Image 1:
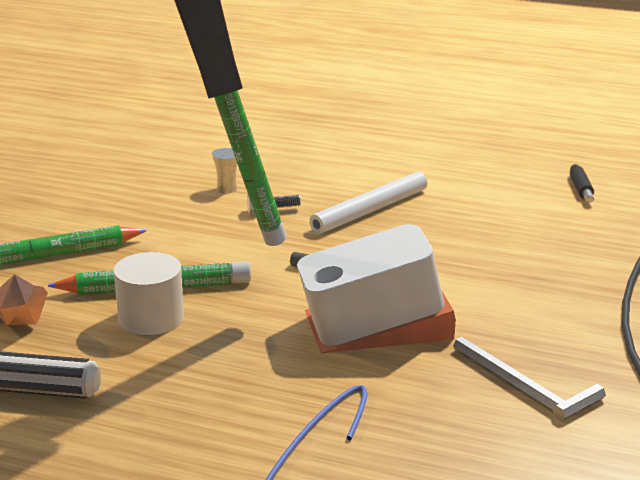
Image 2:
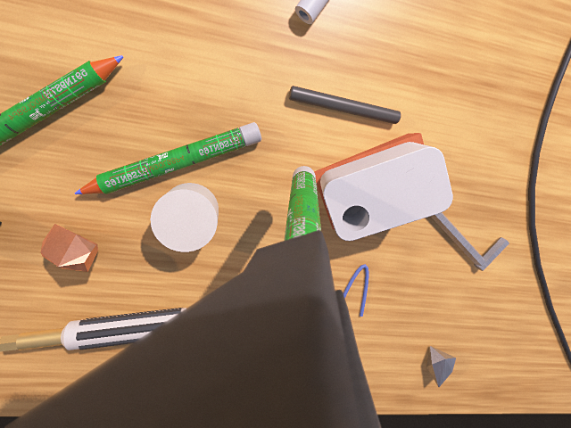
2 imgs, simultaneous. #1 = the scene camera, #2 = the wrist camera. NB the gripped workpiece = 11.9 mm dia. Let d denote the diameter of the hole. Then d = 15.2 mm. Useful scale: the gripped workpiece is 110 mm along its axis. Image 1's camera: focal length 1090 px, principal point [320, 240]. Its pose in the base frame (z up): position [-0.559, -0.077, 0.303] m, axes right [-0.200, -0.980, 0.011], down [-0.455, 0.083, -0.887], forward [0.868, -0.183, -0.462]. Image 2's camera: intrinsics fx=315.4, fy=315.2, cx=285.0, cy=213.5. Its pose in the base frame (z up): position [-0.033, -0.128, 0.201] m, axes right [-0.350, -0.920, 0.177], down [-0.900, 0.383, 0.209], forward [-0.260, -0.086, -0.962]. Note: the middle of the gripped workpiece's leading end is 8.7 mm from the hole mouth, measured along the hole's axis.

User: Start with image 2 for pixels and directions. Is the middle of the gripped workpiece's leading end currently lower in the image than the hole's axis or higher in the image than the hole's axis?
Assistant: higher

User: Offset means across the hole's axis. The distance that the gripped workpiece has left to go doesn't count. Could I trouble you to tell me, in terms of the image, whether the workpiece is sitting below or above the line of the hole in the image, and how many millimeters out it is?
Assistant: Above, 25.2 mm

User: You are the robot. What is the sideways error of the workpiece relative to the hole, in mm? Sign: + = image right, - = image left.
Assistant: -29.9 mm

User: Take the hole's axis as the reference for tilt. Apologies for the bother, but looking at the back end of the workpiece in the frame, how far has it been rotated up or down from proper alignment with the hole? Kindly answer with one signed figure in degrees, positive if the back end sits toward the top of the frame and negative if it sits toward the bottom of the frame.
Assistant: -6°

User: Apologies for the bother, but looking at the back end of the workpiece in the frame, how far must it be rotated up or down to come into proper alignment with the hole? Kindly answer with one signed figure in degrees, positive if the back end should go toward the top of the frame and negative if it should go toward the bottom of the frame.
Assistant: +6°
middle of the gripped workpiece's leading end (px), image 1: [276, 240]
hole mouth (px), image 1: [328, 274]
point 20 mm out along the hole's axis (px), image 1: [319, 241]
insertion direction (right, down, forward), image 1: [0.23, 0.84, 0.49]
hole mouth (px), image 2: [355, 218]
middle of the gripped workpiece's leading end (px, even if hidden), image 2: [303, 176]
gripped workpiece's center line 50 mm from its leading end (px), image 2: [303, 213]
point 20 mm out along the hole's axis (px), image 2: [362, 230]
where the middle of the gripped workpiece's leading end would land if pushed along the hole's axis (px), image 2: [303, 173]
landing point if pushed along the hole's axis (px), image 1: [280, 254]

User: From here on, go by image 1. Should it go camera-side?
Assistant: Yes.
